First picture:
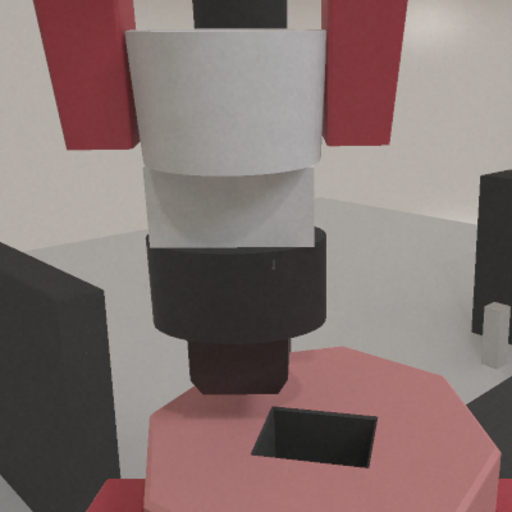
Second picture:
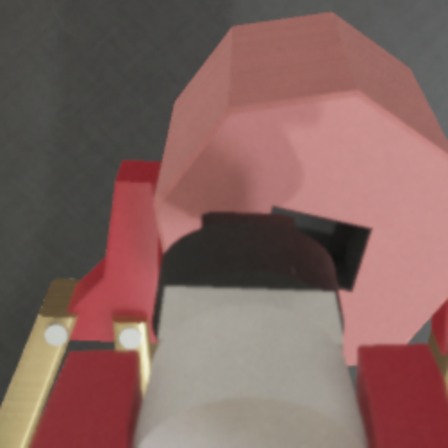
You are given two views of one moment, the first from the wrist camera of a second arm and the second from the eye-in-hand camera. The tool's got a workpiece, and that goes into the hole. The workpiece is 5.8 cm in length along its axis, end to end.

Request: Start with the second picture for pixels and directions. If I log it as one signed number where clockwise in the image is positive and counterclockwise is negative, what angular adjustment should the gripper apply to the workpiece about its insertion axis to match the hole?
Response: 11°
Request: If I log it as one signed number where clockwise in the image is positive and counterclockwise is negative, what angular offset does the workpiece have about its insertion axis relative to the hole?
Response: -11°
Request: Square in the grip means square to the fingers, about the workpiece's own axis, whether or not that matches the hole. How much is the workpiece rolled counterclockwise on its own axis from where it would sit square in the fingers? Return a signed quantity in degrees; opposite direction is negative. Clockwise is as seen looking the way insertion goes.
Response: -4
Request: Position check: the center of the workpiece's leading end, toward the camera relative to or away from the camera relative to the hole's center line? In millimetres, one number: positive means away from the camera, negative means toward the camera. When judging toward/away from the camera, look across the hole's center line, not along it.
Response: -7.8
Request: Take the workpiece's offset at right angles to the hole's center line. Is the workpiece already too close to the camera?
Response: Yes
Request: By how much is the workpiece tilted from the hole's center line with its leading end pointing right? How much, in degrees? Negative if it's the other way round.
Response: -1
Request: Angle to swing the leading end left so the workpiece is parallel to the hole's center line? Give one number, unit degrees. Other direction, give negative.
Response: -1
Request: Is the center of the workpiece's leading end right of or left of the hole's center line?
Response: left
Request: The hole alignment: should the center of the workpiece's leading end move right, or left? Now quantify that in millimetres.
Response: 11.9 mm right
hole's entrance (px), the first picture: (316, 434)
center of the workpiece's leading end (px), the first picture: (243, 381)
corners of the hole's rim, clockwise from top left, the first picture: (273, 407), (375, 417), (366, 466), (253, 453)
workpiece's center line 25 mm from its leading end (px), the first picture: (237, 245)
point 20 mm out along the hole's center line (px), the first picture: (315, 328)
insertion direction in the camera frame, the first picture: [0.01, 0.94, 0.33]
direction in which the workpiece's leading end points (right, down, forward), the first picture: [0.00, 0.95, 0.32]
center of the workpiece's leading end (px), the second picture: (246, 234)
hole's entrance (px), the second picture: (312, 249)
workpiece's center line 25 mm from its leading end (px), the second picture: (248, 317)
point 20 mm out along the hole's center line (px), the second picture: (321, 313)
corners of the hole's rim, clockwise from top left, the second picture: (274, 208), (369, 229), (350, 290), (256, 269)
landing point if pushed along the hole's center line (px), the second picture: (246, 215)
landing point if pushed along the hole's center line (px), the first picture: (245, 413)
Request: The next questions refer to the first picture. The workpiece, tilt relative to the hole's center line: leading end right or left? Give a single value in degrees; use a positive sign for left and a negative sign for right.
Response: 1
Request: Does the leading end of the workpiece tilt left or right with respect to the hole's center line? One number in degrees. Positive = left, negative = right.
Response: 1
